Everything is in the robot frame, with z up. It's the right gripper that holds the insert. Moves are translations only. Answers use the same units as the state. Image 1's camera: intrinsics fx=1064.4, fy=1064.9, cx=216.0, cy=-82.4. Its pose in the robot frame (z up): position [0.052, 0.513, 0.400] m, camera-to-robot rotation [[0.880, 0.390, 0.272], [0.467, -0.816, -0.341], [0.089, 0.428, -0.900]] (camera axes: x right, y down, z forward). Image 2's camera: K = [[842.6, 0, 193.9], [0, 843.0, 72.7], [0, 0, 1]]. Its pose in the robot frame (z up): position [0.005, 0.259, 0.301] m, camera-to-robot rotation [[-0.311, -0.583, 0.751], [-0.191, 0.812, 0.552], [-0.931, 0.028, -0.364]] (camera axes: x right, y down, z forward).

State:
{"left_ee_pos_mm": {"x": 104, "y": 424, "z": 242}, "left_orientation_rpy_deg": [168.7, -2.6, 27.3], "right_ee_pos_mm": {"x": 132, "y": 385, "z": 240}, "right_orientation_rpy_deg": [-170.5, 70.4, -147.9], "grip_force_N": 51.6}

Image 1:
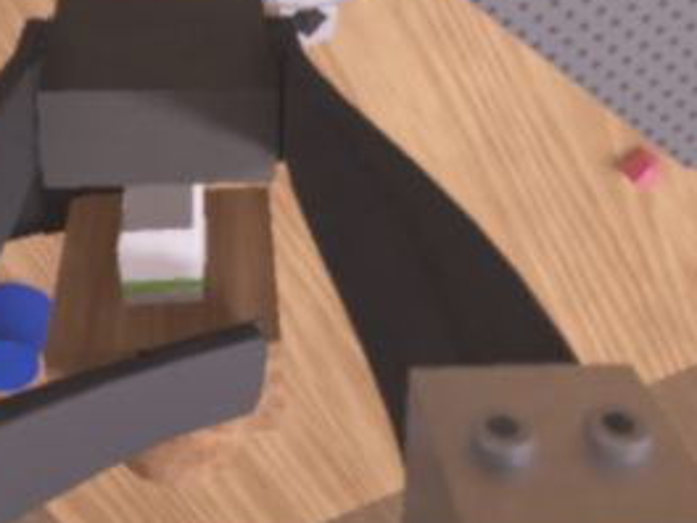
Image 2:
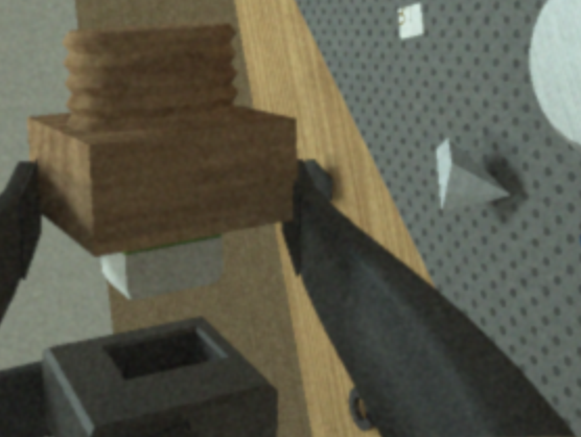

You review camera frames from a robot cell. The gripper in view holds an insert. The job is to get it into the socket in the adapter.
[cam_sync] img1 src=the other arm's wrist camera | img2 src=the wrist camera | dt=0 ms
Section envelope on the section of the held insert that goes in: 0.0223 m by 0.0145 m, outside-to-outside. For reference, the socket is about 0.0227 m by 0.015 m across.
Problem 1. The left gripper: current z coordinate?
242
